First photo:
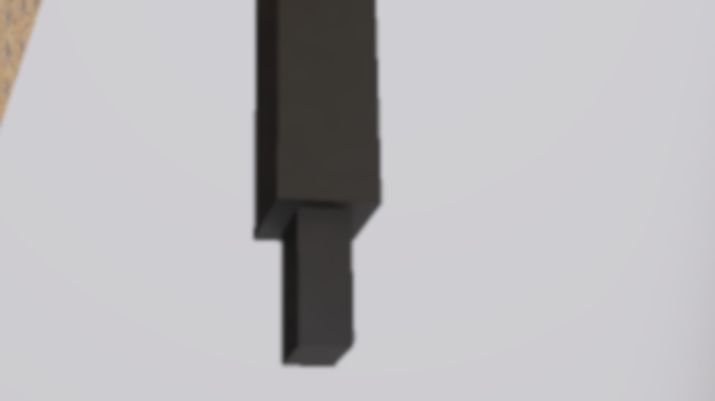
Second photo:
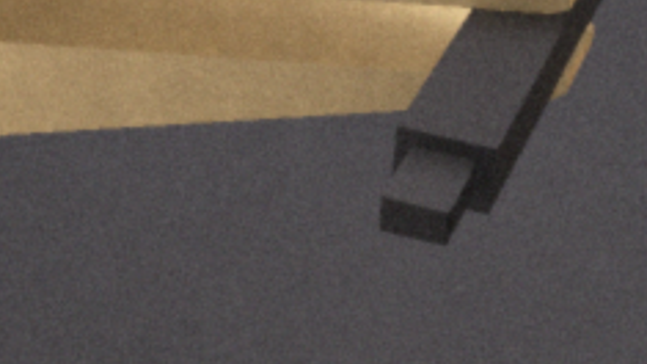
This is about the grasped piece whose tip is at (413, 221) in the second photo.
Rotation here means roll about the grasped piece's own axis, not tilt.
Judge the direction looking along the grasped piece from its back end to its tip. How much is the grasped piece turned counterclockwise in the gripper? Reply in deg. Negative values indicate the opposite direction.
5.3
